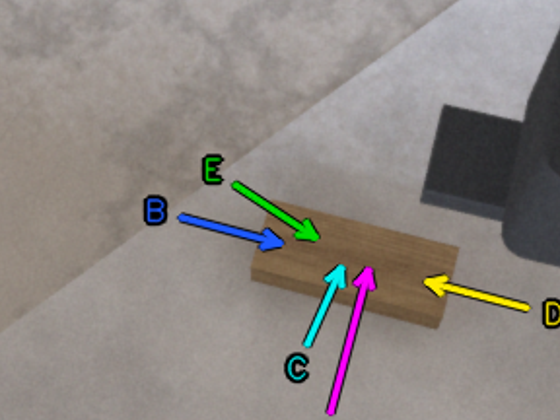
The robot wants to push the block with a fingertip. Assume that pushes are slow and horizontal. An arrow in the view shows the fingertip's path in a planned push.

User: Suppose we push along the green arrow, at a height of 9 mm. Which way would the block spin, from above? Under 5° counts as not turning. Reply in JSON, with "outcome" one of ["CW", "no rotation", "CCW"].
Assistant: {"outcome": "no rotation"}

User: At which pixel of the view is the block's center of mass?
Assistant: [353, 264]

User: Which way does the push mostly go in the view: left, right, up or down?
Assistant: right

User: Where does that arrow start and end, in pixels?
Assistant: From [235, 185] to [314, 237]
